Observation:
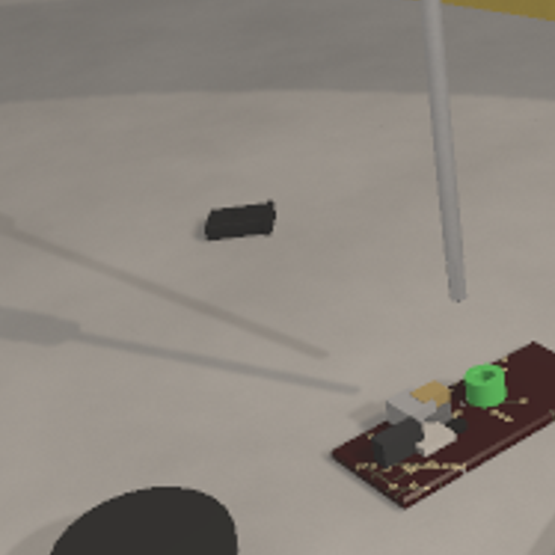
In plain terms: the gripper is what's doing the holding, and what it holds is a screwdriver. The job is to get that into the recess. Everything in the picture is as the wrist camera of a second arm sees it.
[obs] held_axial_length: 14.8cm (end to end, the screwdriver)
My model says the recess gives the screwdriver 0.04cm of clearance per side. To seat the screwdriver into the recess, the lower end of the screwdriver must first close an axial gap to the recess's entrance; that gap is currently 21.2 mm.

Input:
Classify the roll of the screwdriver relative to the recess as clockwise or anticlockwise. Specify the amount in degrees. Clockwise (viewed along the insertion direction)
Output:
Can't tell exactly from this view: probably between 9.0° clockwise and 63.0° anticlockwise. A closer look or another angle would help.

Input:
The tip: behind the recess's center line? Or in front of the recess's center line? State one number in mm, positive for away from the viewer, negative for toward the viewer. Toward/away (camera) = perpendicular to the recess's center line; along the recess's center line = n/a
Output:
-1.9

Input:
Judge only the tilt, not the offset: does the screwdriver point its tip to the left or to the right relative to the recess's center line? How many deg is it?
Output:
0.0°

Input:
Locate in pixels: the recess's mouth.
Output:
[484, 374]

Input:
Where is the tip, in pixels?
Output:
[458, 298]

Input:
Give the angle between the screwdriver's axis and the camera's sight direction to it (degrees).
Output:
61.0

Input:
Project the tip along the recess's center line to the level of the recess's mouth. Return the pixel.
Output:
[466, 381]

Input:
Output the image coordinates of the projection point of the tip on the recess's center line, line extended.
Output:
[476, 292]
